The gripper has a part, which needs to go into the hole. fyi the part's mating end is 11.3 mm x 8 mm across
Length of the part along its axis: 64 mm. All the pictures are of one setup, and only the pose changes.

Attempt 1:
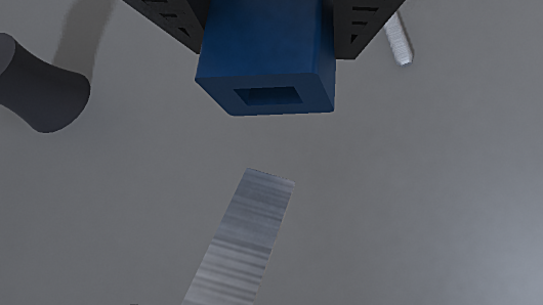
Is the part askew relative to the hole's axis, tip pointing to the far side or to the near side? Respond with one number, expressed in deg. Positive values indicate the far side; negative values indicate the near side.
26

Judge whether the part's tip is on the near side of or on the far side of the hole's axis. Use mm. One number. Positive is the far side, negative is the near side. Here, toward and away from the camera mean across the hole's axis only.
22.1

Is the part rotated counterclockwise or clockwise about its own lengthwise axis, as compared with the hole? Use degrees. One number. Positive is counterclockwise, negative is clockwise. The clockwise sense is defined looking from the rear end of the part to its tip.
-20

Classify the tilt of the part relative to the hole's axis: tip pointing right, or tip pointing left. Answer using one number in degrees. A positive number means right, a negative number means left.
14

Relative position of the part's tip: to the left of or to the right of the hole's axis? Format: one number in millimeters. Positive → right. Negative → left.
1.9

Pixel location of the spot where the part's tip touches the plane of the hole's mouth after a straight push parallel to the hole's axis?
(274, 132)

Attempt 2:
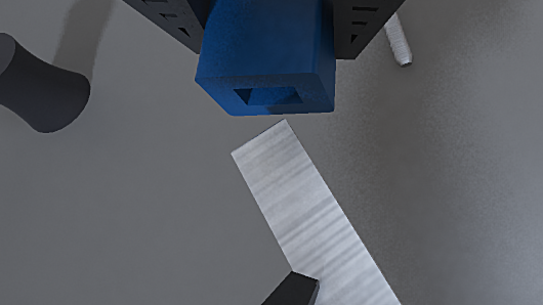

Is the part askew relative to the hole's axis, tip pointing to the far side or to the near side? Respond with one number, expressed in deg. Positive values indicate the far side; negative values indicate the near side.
13

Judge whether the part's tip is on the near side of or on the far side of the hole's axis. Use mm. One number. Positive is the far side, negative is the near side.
-0.3

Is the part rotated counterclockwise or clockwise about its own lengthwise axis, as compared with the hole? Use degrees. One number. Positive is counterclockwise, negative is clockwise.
0

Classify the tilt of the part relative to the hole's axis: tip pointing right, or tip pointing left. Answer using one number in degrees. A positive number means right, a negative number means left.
-32

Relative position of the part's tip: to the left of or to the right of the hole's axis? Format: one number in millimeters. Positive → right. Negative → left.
-0.1

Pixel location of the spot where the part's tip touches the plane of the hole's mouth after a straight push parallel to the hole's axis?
(269, 95)

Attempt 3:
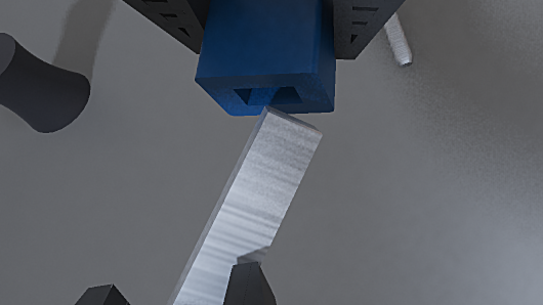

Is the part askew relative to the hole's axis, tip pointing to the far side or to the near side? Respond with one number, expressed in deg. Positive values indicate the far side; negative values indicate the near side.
-26

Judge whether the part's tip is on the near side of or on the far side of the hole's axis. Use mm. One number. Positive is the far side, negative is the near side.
-1.2

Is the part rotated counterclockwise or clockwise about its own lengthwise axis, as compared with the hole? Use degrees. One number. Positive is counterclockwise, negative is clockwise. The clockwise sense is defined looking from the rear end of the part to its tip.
-30

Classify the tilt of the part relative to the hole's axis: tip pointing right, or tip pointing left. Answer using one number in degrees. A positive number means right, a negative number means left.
20

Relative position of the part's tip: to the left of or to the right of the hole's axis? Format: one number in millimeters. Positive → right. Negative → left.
5.1

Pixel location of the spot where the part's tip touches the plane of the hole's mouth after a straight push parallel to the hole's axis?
(295, 96)

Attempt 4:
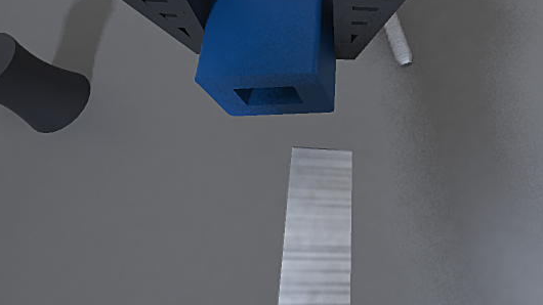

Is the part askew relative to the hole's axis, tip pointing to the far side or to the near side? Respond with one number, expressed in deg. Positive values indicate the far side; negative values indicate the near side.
5

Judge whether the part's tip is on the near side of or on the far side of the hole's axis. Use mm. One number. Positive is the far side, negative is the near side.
1.0

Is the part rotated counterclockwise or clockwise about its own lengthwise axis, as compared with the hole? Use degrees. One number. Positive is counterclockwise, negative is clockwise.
-18

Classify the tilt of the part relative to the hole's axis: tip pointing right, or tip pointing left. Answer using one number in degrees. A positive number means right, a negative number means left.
0

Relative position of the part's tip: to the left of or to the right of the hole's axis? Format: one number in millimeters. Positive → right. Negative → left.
10.8

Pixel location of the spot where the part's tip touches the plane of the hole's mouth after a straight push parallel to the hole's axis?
(322, 101)

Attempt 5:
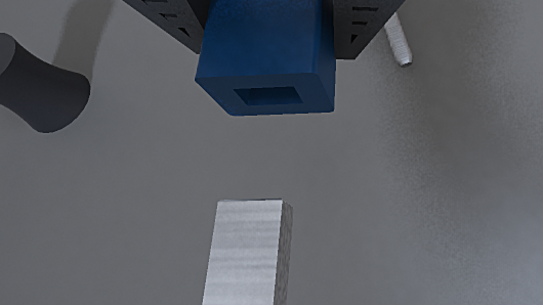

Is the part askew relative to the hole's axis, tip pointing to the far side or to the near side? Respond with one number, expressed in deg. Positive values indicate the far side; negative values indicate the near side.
0

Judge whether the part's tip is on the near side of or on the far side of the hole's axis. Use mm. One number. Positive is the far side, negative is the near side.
0.0

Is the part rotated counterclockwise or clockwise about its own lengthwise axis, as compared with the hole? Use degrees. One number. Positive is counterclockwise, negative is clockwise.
0

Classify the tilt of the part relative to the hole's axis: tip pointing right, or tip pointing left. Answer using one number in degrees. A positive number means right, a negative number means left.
0

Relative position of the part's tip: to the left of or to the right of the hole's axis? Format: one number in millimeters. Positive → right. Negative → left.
0.0

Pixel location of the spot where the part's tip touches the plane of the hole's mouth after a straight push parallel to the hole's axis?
(269, 96)

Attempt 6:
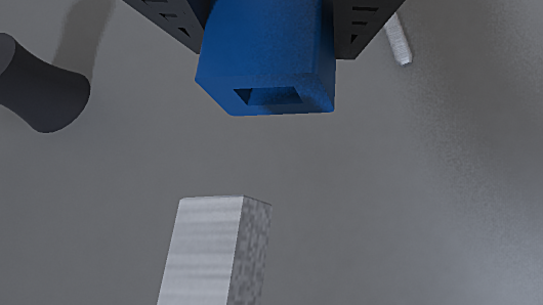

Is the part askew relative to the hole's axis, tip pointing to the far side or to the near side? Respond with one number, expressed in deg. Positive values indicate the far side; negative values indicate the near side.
-1

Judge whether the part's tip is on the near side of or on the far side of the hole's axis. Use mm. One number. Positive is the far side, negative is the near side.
-11.5

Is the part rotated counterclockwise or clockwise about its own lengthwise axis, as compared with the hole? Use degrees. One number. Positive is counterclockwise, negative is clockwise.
15

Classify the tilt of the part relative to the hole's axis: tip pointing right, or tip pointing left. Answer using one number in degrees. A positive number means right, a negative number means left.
2

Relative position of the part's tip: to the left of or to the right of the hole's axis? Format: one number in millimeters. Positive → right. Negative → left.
-4.8

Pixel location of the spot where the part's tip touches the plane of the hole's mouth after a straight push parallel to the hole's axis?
(246, 69)

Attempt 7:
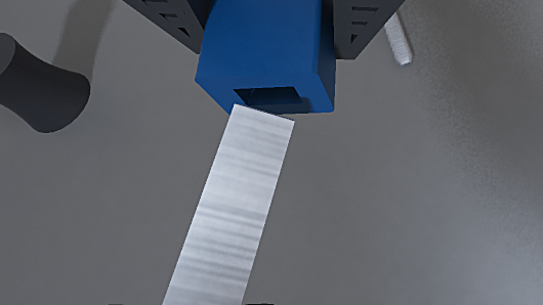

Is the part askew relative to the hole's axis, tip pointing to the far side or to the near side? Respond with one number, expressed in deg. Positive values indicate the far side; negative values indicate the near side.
-5

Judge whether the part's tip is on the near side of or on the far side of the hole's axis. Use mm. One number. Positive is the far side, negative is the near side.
-2.3

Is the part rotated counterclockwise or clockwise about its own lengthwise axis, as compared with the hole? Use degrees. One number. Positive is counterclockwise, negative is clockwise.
-24

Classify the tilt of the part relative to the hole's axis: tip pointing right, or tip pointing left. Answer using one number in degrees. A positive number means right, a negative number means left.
11

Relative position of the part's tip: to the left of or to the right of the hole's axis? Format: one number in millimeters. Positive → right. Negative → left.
-0.7

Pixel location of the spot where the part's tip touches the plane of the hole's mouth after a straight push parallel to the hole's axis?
(266, 91)
